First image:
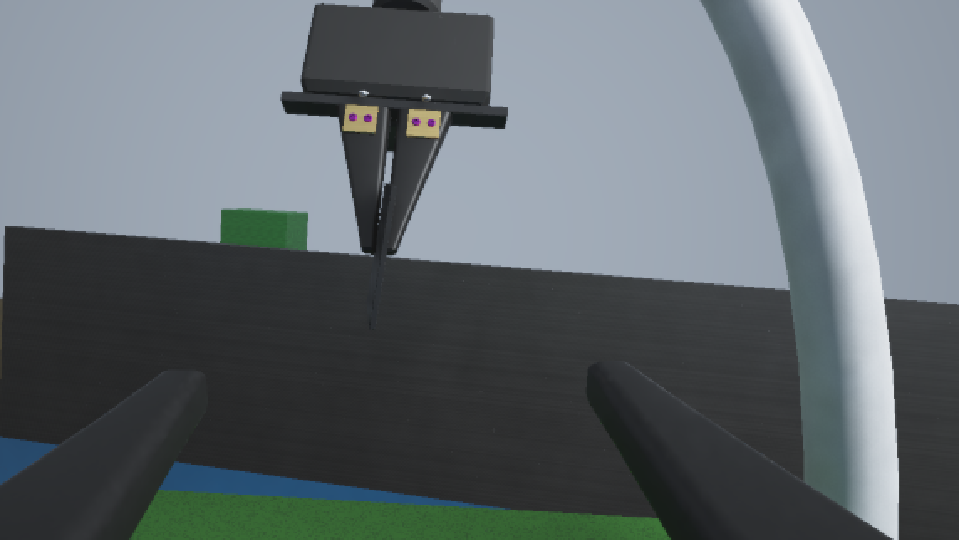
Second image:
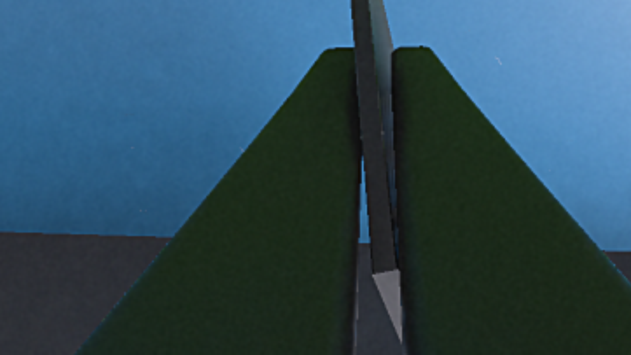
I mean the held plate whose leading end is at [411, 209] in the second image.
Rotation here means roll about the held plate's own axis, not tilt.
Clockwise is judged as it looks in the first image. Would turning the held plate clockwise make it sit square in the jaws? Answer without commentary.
no
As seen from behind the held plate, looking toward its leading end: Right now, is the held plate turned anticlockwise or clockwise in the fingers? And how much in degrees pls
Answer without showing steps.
5.1° anticlockwise
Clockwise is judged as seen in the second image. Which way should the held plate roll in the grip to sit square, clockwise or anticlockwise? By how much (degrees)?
5.1° clockwise
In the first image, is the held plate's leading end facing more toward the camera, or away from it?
toward
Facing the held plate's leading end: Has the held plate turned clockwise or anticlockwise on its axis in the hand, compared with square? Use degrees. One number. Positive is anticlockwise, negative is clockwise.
-5.1
